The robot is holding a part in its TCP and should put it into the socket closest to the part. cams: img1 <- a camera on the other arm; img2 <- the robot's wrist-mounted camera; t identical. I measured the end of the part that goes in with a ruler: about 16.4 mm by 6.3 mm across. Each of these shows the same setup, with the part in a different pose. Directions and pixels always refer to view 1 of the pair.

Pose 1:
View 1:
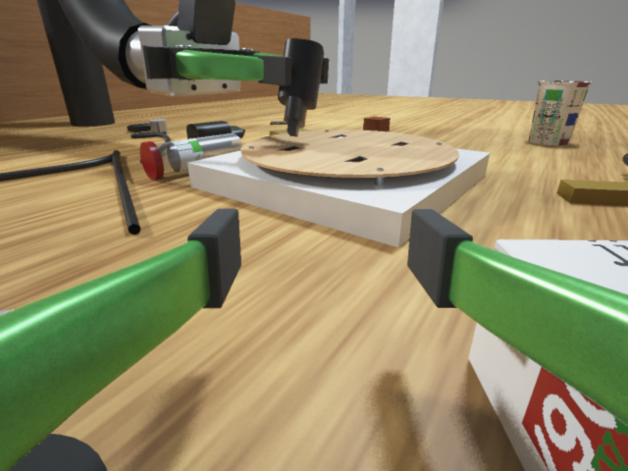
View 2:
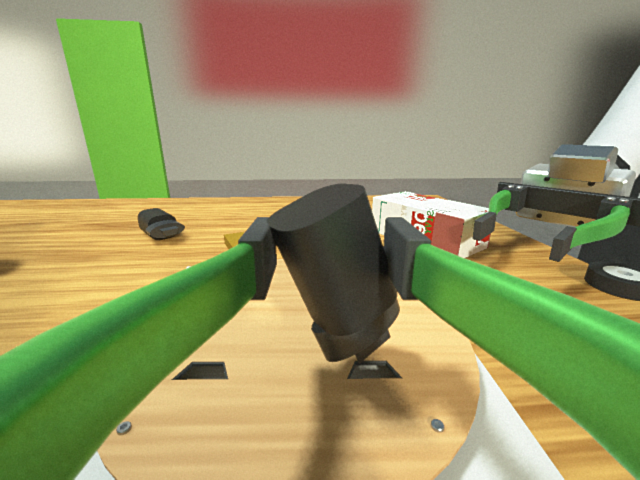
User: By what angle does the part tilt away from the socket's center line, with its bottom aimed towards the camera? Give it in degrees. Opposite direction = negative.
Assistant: 19.1
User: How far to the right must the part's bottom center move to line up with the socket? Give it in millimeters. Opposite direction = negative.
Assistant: -1.8
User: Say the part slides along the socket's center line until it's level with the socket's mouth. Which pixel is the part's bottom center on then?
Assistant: x=293, y=148

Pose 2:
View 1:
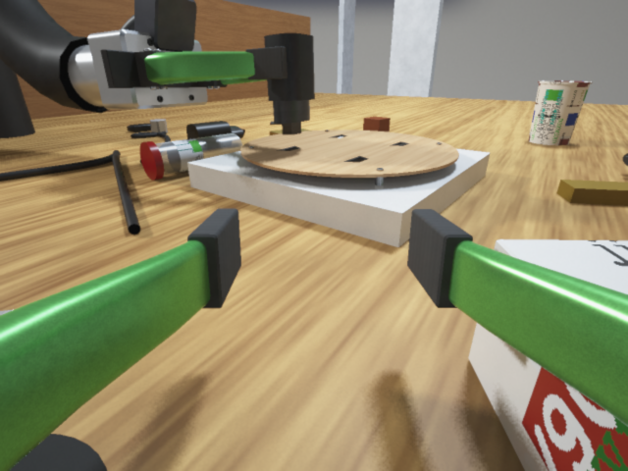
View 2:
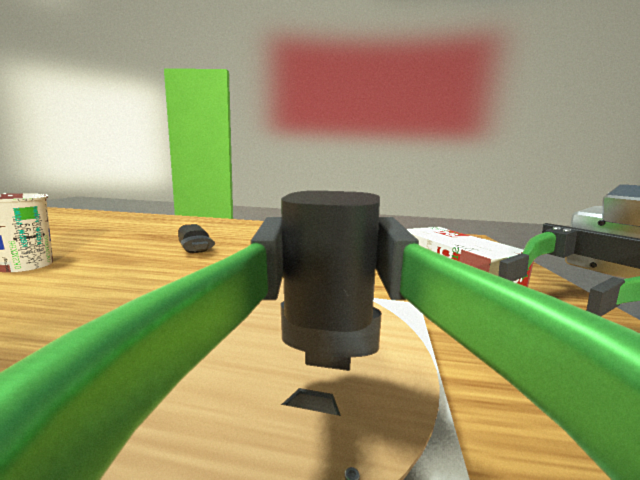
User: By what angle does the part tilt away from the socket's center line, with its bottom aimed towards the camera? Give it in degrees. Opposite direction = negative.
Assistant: 3.1
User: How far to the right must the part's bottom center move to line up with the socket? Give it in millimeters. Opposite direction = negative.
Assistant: -2.2
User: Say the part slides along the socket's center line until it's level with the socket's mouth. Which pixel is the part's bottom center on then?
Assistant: x=293, y=150

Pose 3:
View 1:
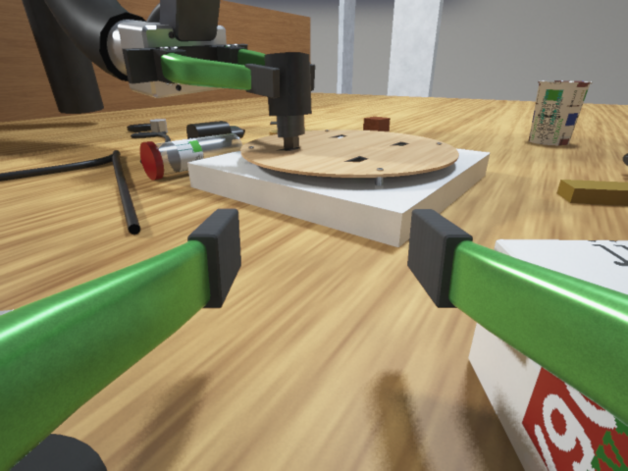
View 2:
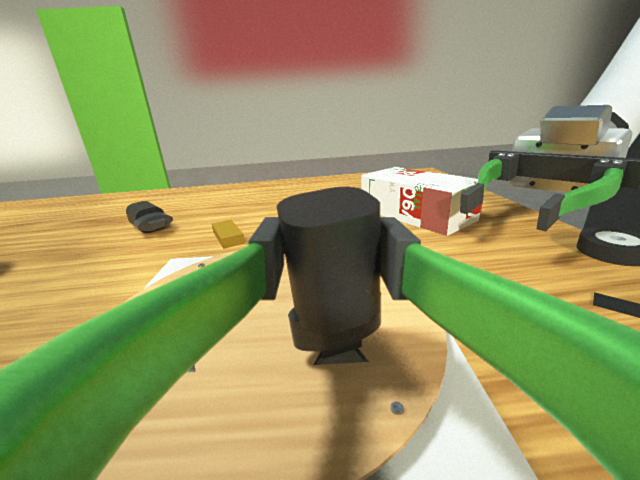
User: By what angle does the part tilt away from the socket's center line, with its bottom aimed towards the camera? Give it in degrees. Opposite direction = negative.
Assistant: 4.6
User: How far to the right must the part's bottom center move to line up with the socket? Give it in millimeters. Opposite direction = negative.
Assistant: -1.5
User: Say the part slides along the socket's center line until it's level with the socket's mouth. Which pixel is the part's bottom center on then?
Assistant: x=292, y=149

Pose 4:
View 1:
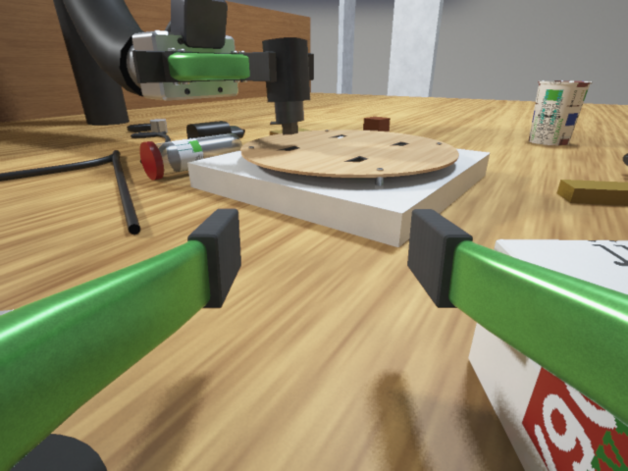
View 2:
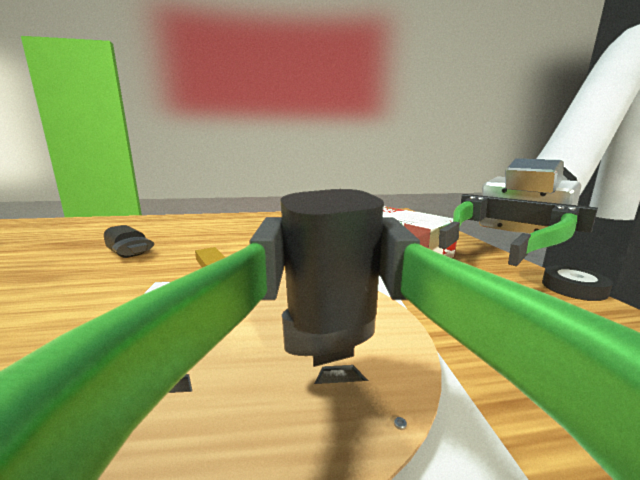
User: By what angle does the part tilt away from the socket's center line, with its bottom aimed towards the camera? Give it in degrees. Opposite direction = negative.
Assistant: 4.5
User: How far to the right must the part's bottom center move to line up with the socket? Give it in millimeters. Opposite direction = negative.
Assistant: -0.9
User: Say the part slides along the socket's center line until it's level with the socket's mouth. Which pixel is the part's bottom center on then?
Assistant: x=291, y=147
